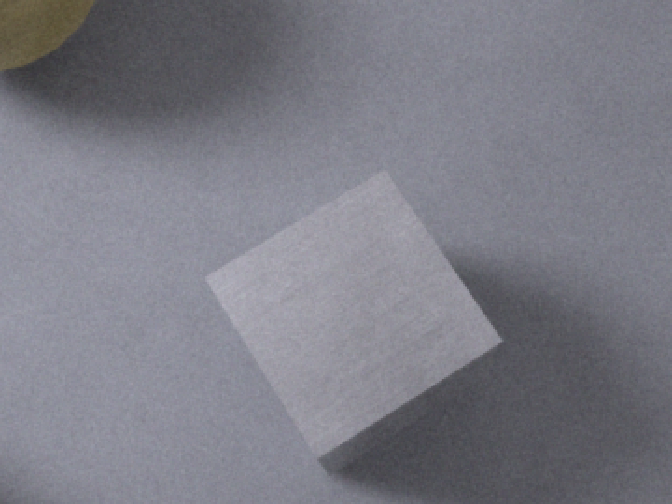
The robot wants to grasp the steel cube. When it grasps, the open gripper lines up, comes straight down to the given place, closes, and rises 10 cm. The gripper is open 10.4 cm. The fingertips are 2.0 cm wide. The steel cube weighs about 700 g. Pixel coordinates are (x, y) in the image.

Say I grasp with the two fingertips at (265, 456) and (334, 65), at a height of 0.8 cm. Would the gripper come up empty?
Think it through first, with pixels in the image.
Way in: clear.
The fingers overlap it by 3.7 cm from their tips.
They meet a corner or a slope.
That's too steep for friction to hold.
Answer: Yes
